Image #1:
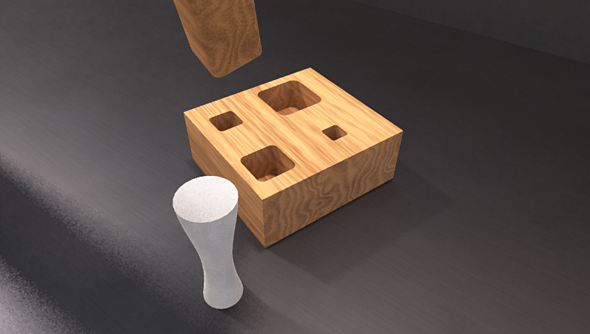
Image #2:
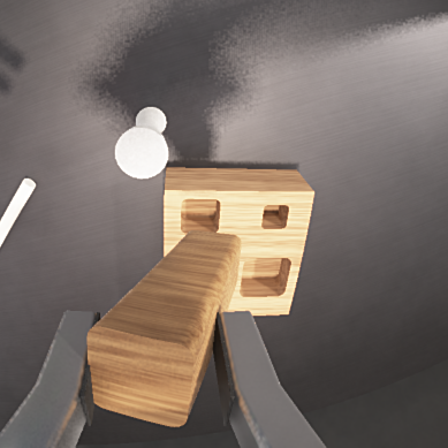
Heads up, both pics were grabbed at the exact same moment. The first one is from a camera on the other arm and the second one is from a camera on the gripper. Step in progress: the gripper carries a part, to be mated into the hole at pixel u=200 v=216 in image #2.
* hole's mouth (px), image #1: [267, 162]
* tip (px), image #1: [226, 48]
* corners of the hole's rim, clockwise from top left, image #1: [237, 159], [273, 143], [298, 166], [260, 183]
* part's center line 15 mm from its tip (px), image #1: [219, 22]
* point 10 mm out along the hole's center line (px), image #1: [266, 148]
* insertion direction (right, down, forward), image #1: [-0.01, 0.74, 0.67]
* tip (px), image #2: [211, 259]
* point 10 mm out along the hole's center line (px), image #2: [201, 224]
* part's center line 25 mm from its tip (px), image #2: [199, 280]
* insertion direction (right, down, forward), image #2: [0.05, -0.35, 0.93]
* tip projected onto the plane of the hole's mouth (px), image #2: [202, 191]
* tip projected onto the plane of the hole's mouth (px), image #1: [239, 174]
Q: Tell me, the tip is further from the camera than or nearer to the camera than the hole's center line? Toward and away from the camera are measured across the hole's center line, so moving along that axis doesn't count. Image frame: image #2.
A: nearer
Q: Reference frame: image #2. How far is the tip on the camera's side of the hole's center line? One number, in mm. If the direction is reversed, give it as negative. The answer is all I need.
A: +17
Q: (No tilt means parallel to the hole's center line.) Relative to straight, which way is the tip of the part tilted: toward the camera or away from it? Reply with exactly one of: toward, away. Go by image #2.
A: away
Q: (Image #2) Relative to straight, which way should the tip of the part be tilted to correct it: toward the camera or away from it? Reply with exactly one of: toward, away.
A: toward
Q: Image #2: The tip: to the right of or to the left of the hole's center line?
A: right
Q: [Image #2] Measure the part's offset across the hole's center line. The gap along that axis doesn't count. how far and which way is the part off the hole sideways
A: 3 mm right
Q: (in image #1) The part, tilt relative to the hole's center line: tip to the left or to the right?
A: right
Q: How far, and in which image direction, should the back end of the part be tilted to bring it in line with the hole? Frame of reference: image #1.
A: 5° to the right
